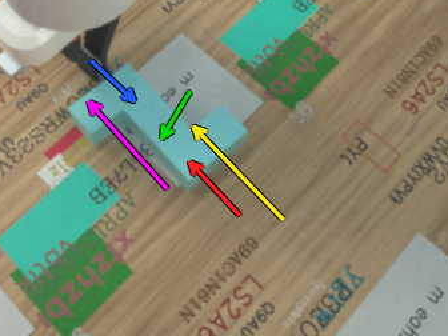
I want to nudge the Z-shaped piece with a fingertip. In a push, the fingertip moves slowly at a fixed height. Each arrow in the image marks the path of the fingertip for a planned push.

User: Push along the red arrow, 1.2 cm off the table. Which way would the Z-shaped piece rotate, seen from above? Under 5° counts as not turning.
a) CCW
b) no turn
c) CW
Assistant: b
